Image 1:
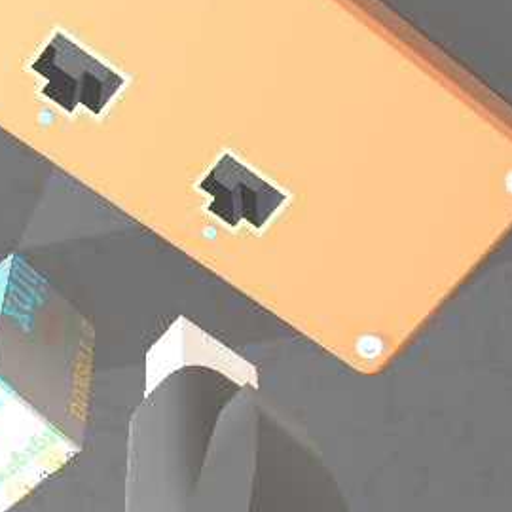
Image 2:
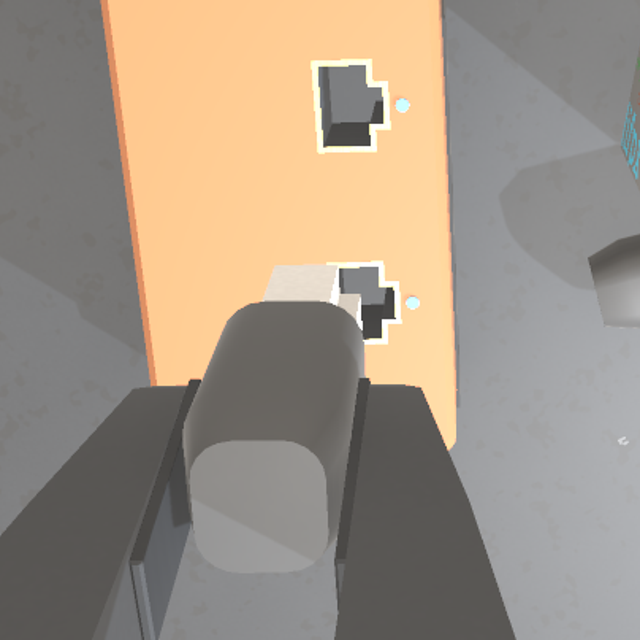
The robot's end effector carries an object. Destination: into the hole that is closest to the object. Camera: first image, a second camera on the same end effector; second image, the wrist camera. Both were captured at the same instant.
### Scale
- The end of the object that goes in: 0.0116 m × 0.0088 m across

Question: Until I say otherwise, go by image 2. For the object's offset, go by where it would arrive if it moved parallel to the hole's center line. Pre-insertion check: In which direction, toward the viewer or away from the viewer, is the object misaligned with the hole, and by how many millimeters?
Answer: Away from the viewer, 7.1 mm
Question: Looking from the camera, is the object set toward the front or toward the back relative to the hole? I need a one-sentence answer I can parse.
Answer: It is set toward the back.
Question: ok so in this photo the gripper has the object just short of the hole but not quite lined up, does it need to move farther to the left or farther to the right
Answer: farther to the left
